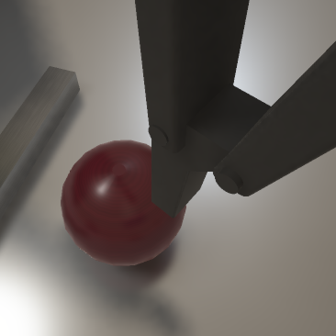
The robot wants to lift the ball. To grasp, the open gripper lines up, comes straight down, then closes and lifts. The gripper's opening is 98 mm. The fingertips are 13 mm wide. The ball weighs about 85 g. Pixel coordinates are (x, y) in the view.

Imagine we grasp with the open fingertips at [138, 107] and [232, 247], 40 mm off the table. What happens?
A finger catches its edge, and pushes it aside.
